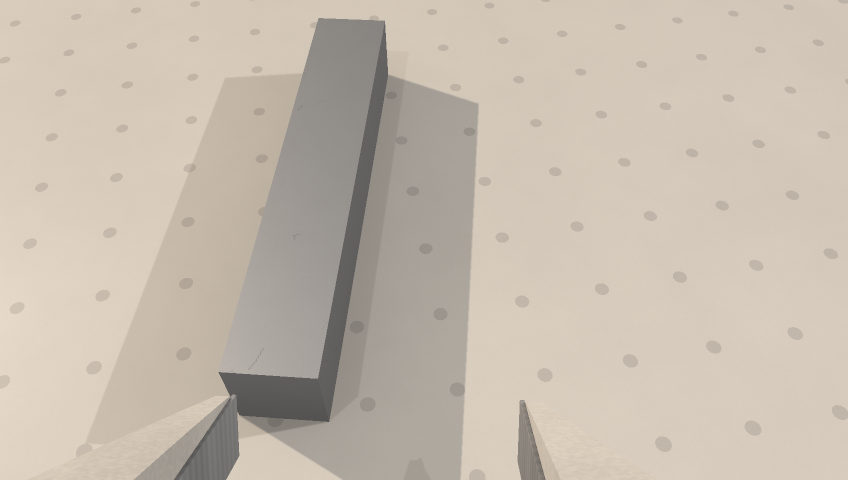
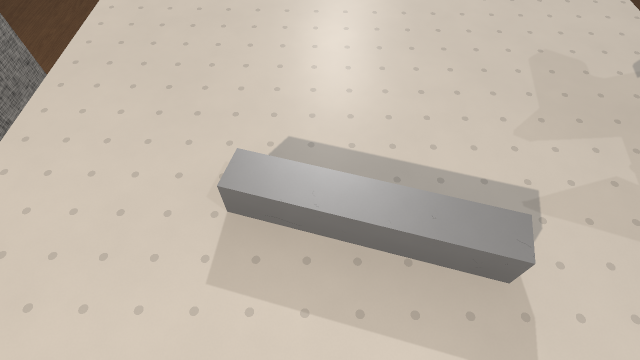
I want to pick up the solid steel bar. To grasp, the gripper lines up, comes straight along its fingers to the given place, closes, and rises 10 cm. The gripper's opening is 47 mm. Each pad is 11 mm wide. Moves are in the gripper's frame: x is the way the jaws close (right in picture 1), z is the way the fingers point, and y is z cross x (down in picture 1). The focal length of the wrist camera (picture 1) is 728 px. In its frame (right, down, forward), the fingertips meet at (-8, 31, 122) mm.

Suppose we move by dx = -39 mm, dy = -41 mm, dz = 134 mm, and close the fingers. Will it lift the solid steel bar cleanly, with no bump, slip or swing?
No.

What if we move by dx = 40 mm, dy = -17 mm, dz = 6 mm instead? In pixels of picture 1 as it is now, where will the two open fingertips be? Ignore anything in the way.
(479, 318) and (757, 322)

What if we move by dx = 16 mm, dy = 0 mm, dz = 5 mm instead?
(339, 413) and (609, 418)

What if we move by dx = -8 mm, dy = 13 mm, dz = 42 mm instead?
(256, 395) and (462, 399)
